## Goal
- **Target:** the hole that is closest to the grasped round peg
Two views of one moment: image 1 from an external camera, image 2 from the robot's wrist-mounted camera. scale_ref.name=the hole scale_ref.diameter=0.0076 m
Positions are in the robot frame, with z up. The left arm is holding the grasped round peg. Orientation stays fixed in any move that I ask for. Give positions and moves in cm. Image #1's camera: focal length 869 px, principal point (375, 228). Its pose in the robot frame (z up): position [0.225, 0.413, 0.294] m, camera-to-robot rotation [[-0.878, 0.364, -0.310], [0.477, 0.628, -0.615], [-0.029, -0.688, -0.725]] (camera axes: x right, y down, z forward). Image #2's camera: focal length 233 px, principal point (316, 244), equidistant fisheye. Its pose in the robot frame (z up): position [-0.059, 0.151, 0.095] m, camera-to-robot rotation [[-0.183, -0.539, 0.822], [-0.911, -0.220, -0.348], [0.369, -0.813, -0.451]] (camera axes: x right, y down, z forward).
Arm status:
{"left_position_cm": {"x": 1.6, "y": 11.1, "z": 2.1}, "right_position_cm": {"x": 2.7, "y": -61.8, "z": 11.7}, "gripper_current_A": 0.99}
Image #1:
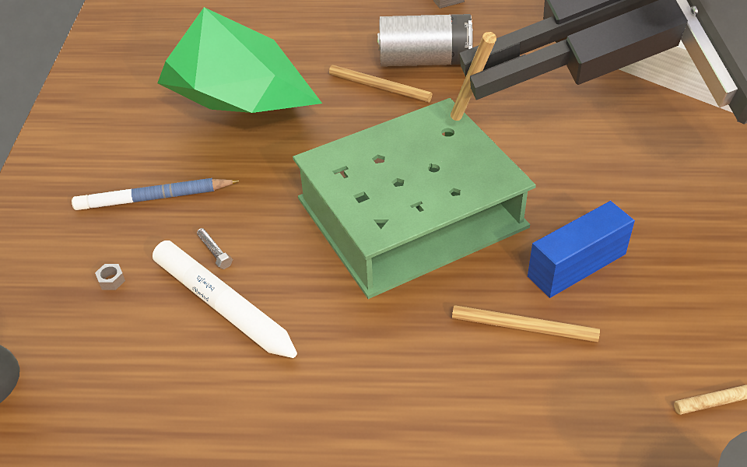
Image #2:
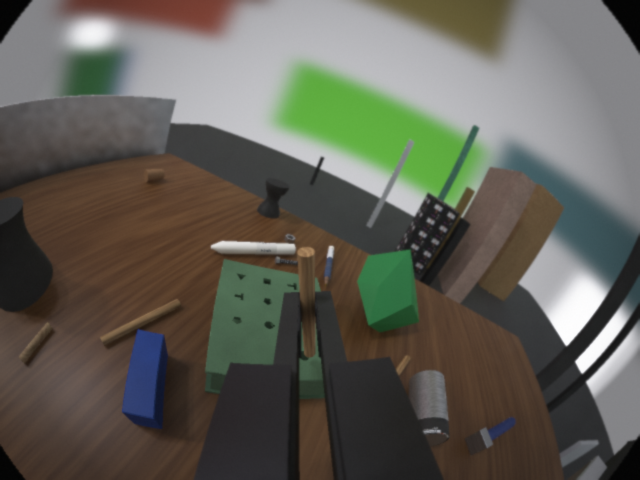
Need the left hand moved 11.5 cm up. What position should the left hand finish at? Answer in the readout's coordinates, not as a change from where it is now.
{"x": 1.6, "y": 11.1, "z": 13.6}
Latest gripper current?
0.99 A
